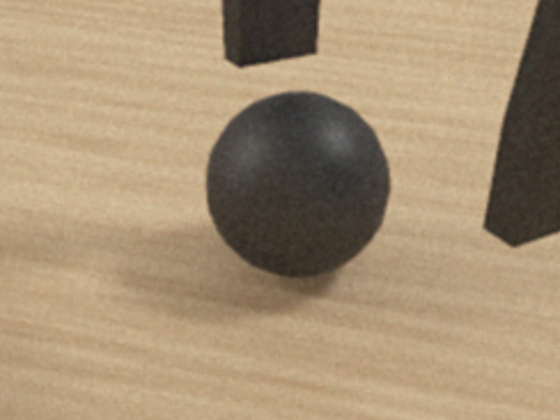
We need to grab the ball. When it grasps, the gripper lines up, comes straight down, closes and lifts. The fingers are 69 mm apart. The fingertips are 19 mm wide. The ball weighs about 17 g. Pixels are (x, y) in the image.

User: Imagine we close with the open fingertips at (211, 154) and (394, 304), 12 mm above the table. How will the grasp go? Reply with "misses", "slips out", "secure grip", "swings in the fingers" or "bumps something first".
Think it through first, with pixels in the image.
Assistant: Way in: clear.
The fingers overlap it by 26 mm from their tips.
Width at the pads: 37 mm
Once gripped, the pads press on it head-on.
Weight: about 17 g
Center of mass: (297, 184), 2 mm horizontally from the middle of where it's gripped
The pads can hold that.
Answer: secure grip
